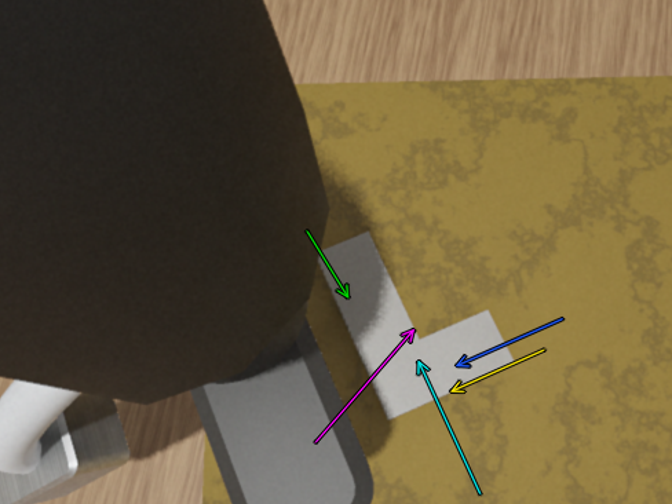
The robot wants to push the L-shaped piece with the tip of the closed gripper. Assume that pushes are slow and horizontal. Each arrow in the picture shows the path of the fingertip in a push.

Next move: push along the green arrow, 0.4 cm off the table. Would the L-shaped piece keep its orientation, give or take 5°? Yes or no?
No
